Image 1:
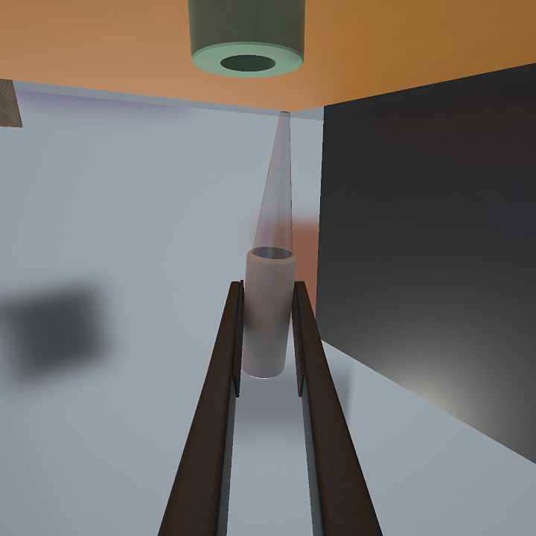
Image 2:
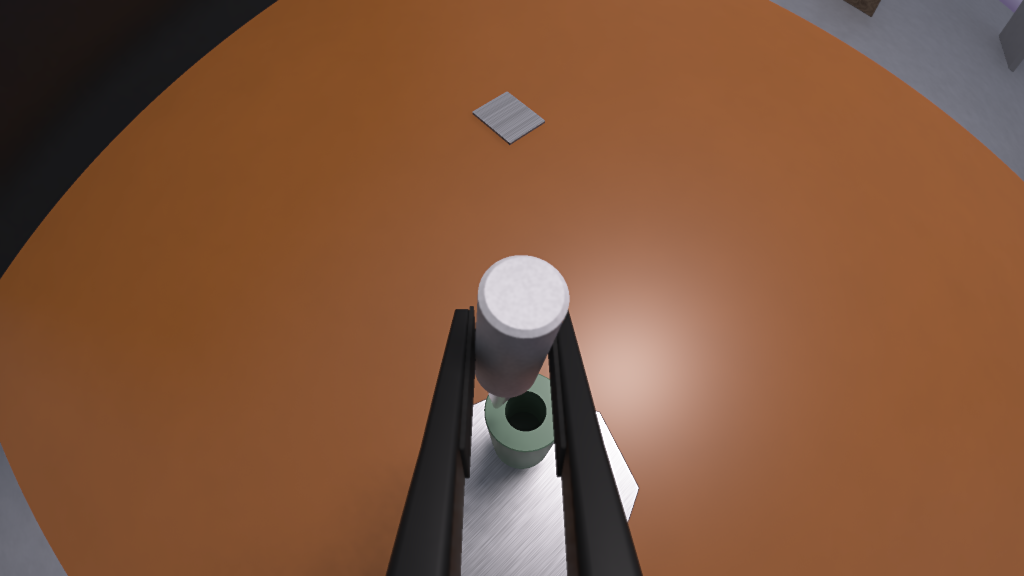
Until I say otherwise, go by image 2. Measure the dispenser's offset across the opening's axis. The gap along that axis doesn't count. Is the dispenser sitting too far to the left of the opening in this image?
Yes
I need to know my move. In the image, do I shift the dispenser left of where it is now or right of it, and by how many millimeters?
Right of it, 9 mm
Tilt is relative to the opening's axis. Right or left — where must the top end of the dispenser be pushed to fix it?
It must be pushed to the left.
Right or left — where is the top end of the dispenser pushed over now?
It is pushed over to the right.
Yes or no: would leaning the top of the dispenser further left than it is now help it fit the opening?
yes
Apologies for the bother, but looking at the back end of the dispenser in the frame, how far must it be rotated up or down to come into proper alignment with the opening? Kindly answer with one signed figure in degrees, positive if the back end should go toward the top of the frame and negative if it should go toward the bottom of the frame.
-2°
